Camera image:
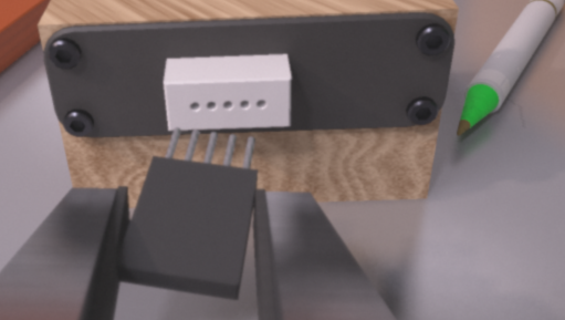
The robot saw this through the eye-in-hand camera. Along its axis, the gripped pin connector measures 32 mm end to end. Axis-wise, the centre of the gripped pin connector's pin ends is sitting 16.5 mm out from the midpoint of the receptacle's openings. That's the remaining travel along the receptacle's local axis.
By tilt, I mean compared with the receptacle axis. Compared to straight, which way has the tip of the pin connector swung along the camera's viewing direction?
Toward the camera

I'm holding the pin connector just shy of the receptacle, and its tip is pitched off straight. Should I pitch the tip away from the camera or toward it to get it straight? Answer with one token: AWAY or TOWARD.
AWAY

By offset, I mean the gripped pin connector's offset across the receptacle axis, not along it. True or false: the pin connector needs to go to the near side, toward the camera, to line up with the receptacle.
False

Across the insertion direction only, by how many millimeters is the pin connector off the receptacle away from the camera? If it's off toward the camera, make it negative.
-4.4 mm

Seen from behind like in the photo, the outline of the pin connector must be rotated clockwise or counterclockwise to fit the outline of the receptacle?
counterclockwise

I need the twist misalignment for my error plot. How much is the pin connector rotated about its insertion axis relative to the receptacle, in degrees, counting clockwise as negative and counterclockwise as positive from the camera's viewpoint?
-3.9°

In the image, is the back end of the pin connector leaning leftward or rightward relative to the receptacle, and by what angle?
Leftward, 9.6°

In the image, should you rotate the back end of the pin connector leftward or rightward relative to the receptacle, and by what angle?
Rightward, 9.6°

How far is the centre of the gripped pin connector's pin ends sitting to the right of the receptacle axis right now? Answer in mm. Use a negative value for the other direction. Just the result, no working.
-2.7

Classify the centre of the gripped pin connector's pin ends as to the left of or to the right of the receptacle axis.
Left

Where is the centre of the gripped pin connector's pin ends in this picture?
(214, 134)

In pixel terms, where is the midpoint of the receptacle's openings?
(228, 105)

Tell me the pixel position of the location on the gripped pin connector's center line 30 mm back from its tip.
(180, 270)

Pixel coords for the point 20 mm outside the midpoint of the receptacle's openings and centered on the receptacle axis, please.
(229, 165)

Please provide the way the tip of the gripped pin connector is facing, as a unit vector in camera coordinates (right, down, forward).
[0.17, -0.64, 0.75]

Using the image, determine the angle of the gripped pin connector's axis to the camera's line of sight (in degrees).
44.8 degrees

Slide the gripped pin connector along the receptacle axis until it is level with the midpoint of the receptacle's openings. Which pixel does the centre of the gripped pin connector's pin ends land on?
(215, 88)
